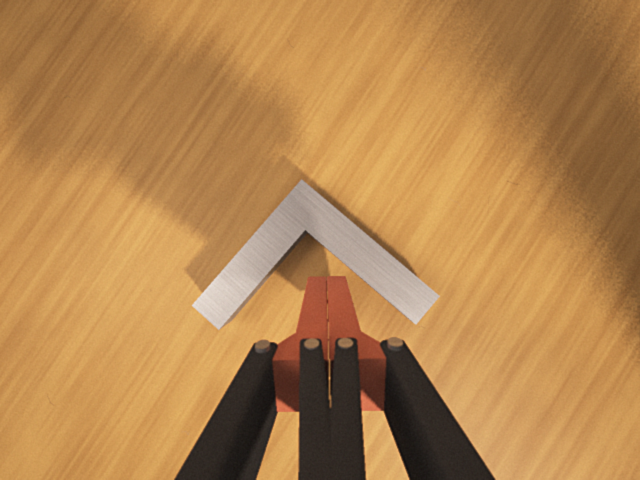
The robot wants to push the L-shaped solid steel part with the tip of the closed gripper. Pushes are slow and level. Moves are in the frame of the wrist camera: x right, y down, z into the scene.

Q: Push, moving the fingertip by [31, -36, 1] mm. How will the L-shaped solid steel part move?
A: It slides, and turns counterclockwise by about 35° (seen from above).
